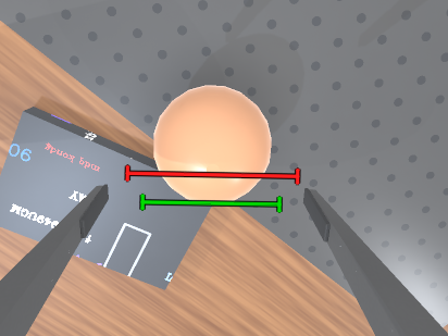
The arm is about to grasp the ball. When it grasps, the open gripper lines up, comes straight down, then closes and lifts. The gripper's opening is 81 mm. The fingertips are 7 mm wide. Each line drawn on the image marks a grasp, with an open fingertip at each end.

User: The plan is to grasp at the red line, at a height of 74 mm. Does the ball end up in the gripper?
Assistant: No.
